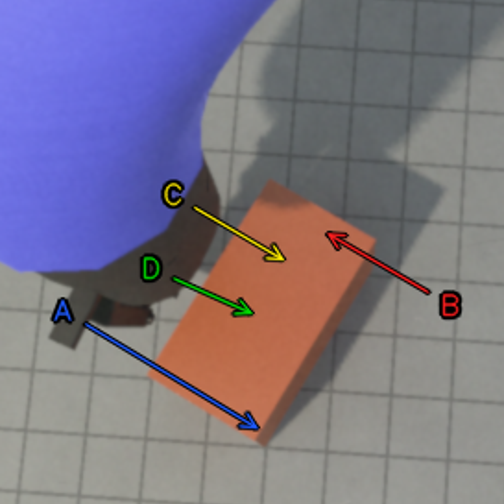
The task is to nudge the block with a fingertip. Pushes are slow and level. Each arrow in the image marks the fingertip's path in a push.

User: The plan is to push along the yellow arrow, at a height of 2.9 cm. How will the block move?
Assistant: It slides, and turns clockwise by about 20° (seen from above).

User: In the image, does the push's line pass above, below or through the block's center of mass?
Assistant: Above it

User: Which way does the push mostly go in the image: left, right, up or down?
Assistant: right
